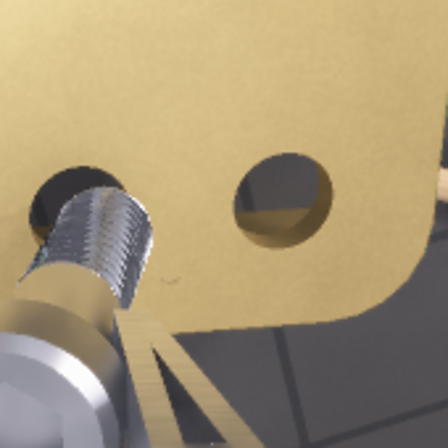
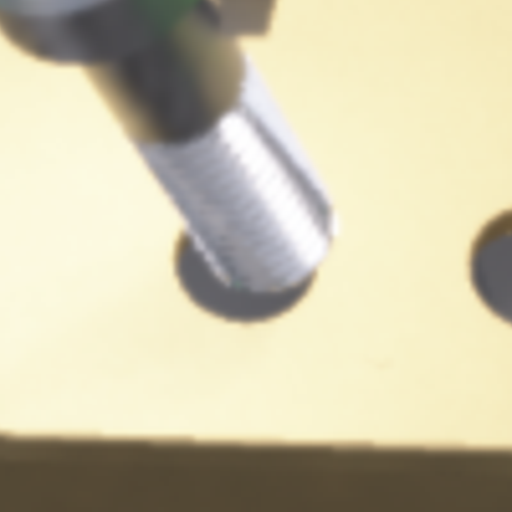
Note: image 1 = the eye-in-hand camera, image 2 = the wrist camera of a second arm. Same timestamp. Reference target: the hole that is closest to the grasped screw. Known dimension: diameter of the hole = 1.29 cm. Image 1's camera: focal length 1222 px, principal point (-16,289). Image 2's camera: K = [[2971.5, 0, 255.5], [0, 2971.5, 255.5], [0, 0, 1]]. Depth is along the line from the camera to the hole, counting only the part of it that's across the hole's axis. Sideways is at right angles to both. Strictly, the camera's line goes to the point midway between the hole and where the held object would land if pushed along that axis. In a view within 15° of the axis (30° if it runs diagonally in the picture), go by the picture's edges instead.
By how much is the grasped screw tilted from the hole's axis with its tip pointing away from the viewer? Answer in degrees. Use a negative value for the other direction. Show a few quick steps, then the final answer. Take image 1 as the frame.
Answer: Tip at (105,230)
50 mm back along its center line: (10,434)
If it were straight, that would be at (217,444)
The difference has a component of 79.8 px toward the viewer
At about 10.15 px/mm, that's 79.8 / 10.15 = 7.9 mm
Its rear end leans asin(7.9 / 50) = 9° that way, so its tip points away from the viewer
Answer: 9
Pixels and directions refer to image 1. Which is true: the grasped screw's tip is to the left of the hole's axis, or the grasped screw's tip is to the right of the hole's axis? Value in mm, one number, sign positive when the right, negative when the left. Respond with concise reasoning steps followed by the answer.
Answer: Tip at (105,230), hole at (80,215)
Gap along the axis ≈ 5.0 mm
Pushed straight in, it lands at (98,216)
Its miss has a component of 15.2 px to the right
Scale that way ≈ 8.08 px/mm
Offset = 15.2 / 8.08 = 1.9 mm
Answer: 1.9
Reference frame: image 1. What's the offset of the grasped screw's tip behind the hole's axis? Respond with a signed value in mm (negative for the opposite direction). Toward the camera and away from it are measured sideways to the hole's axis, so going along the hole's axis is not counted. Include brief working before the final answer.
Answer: Image 1: tip at (105,230), hole at (80,215)
Image 2: tip at (273,235), hole at (245,258)
Let g be the gap along the axis, d the offset away from image 1's camera, and s the offset to the right in image 1
s ≈ 1.9 mm
In image 1 it looks 3.0 mm out along the axis: 0.38 g + 0.92 d - 0.01 s = 3.0
In image 2 it looks 2.2 mm out along the axis: 0.48 g - 0.78 d + 0.41 s = 2.2
Solving: g = 5.0 mm, d = 1.2 mm
Answer: 1.2
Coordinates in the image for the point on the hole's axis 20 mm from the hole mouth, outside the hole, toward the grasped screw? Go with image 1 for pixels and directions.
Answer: (111,278)
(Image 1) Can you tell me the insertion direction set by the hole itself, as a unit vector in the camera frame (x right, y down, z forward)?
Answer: [-0.10, -0.40, 0.91]
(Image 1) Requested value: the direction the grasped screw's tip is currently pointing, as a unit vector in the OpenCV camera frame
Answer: [0.25, -0.39, 0.89]
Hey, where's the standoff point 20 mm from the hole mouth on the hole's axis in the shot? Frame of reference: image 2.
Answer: (254,141)
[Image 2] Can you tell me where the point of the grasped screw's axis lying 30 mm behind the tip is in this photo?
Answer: (157,50)
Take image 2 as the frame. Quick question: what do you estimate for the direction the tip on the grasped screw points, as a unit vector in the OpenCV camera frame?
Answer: [0.30, 0.47, 0.83]
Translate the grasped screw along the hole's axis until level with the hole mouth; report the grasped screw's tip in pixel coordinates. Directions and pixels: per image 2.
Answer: (271,262)
